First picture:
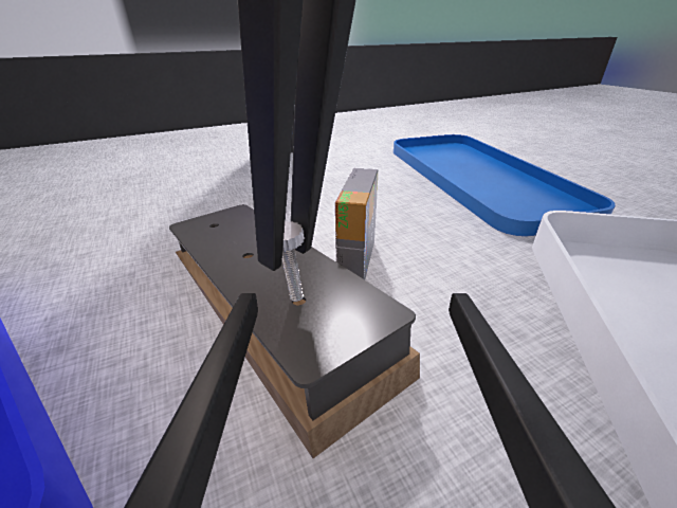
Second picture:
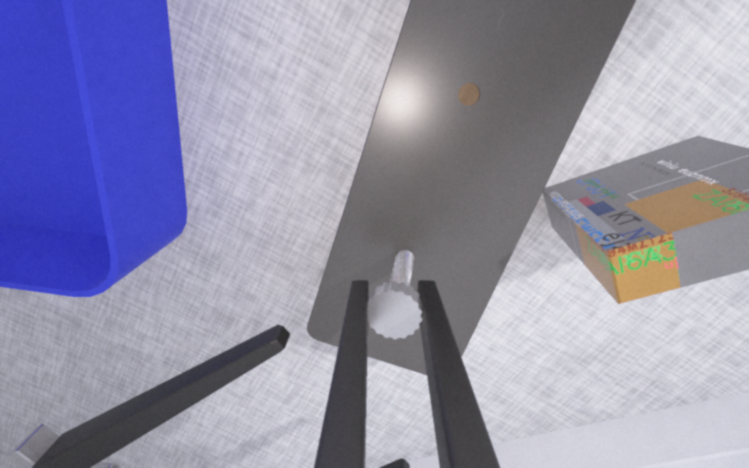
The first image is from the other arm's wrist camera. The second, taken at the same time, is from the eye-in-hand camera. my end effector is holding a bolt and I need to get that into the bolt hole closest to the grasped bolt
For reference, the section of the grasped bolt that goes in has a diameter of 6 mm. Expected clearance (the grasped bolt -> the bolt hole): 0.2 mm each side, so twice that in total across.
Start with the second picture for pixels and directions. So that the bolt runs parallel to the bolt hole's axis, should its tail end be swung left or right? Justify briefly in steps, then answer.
Tip at (404, 257)
30 mm back along its center line: (395, 305)
If it were straight, that would be at (406, 301)
The difference has a component of 10.9 px left
At about 3.81 px/mm, that's 10.9 / 3.81 = 2.9 mm
Its tail end leans asin(2.9 / 30) = 6° that way, so its tip points right
=> Right

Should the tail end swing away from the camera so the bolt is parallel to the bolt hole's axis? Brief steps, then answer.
If it were straight, the bolt would be seen about 22° from end-on
It's seen about 25° from end-on
Its tail end leans 25 - 22 = 3° away from the camera, so its tip points towards the camera
=> No

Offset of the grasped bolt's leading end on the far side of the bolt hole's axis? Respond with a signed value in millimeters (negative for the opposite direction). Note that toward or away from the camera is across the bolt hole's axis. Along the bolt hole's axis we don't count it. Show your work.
The second picture: tip at (404, 257), bolt hole at (404, 259)
The first picture: tip at (296, 297), bolt hole at (299, 300)
Let g be the gap along the axis, d the offset away from the second picture's camera, and s the offset to the right in the second picture
s ≈ 0.0 mm
In the second picture it looks -0.4 mm out along the axis: 0.38 g + 0.92 d = -0.4
In the first picture it looks 1.7 mm out along the axis: 0.81 g - 0.4 d + 0.44 s = 1.7
Solving: g = 1.6 mm, d = -1.1 mm
=> -1.1
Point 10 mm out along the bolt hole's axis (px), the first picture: (296, 282)
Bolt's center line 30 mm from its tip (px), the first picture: (286, 241)
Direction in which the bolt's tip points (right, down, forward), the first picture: [0.08, 0.82, 0.57]
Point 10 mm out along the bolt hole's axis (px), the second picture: (405, 271)
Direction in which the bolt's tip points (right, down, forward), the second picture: [0.15, -0.36, 0.92]
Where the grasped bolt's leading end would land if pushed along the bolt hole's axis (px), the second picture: (404, 256)
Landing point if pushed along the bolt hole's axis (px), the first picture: (297, 300)

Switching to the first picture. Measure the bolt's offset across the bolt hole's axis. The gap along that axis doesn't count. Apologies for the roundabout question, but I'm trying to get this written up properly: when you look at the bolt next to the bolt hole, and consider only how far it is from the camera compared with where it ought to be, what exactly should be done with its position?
Move it closer to the camera

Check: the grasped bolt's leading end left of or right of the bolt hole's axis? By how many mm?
Left, 0.8 mm

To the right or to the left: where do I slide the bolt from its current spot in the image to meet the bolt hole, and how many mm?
To the right, 0.8 mm
